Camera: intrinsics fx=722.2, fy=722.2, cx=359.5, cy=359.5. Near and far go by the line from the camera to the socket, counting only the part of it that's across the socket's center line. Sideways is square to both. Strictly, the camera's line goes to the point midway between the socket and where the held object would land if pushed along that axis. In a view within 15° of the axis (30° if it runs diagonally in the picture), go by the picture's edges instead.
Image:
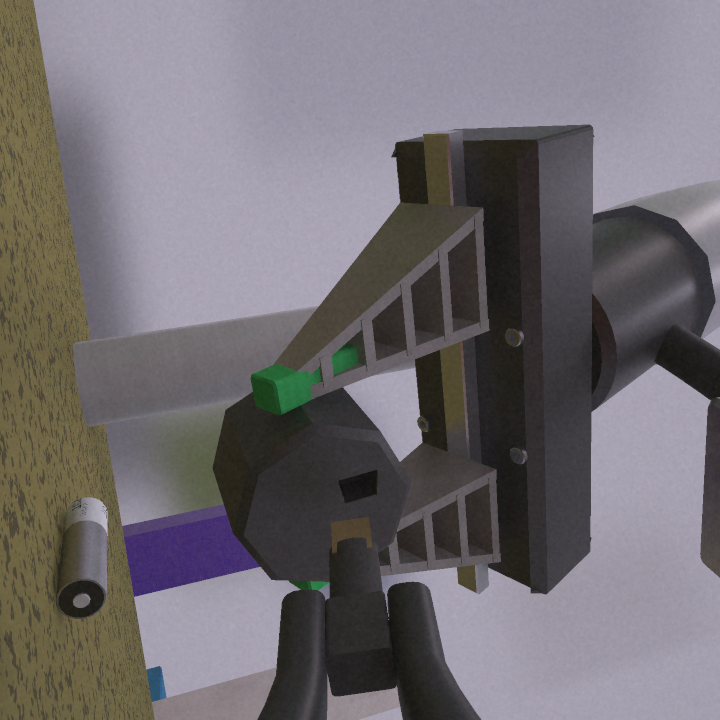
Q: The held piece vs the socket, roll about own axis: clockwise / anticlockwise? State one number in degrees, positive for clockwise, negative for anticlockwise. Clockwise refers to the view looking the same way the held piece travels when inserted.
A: -1

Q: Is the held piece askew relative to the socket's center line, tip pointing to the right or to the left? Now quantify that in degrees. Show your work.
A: Tip at [351, 529]
30 mm back along its center line: [358, 634]
If it were straight, that would be at [410, 627]
The difference has a component of 46.9 px to the left
At about 6.29 px/mm, that's 46.9 / 6.29 = 7.5 mm
Its rear end leans asin(7.5 / 30) = 14° that way, so its tip points to the right
Answer: 14° right

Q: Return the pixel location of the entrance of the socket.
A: [359, 487]

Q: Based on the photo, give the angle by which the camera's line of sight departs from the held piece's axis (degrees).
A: 33

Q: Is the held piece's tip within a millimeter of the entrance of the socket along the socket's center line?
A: No

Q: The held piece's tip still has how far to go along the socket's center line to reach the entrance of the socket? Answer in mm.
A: 7.2 mm

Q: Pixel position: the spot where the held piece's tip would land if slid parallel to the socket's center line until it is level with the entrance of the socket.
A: [340, 510]

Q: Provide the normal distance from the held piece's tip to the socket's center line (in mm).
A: 6.3
